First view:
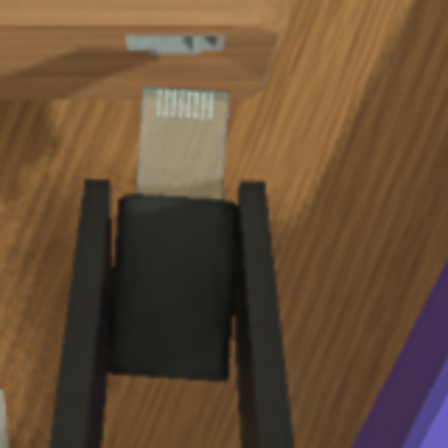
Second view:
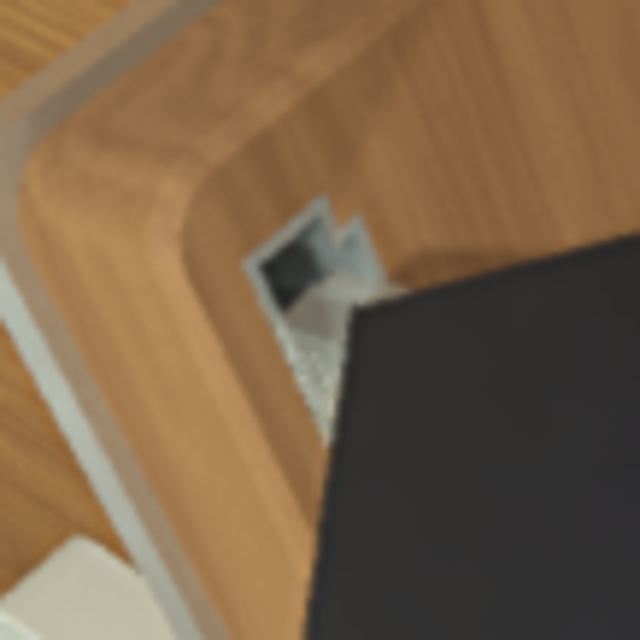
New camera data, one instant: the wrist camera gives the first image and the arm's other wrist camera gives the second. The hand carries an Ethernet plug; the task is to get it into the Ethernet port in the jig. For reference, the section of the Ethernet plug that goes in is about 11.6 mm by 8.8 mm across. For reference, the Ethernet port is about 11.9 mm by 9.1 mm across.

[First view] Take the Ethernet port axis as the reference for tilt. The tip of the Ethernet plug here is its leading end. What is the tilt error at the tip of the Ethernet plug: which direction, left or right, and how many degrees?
Right, 3°

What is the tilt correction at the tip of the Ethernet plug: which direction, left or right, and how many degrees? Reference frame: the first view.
Left, 3°

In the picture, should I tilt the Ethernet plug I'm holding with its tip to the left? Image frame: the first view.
Yes

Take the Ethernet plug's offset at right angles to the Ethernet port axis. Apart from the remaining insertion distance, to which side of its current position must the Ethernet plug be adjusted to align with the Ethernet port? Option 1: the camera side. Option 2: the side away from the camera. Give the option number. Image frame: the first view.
2

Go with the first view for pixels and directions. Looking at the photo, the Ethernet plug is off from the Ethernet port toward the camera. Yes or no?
Yes

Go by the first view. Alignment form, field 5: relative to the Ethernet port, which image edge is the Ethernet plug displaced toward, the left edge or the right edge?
Right edge

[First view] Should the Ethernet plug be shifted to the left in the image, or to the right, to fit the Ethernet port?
It should be shifted to the left.
